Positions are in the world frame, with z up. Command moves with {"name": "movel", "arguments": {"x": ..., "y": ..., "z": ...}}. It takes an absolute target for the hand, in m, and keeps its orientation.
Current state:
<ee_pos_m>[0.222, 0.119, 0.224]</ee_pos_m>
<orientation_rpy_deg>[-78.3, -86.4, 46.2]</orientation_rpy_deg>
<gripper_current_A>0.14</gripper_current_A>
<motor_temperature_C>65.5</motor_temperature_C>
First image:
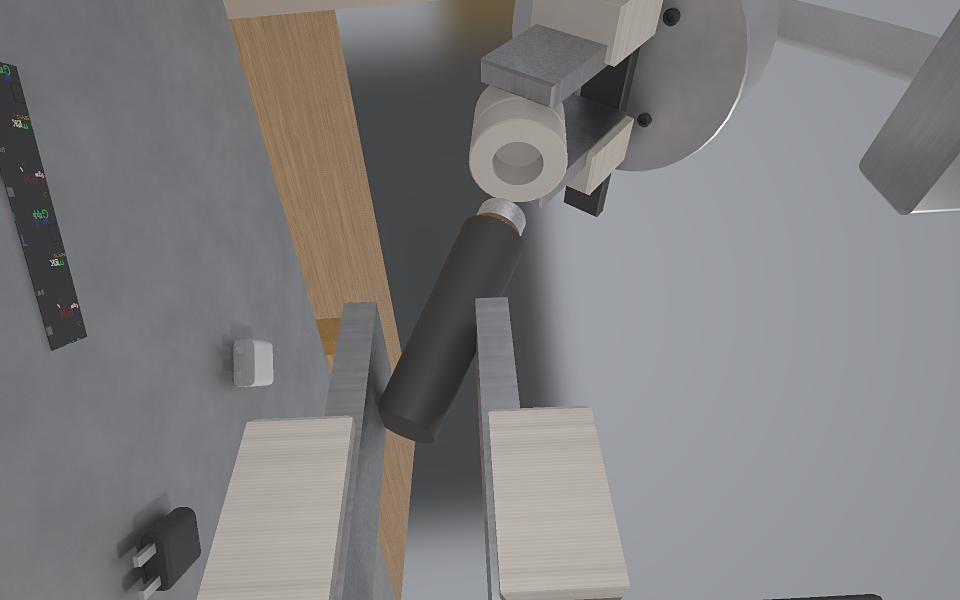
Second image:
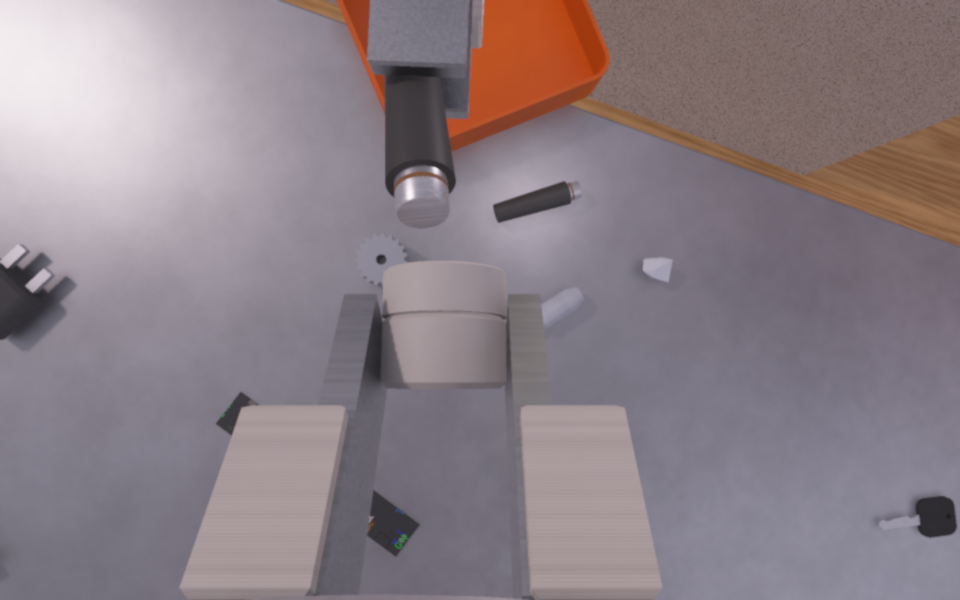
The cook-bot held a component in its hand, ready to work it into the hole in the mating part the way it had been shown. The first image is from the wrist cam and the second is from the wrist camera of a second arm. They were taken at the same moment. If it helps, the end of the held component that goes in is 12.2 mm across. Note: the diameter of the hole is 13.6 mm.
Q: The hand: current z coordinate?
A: 0.224
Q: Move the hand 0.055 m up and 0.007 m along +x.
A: {"name": "movel", "arguments": {"x": 0.229, "y": 0.119, "z": 0.279}}
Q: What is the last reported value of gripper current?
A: 0.14 A
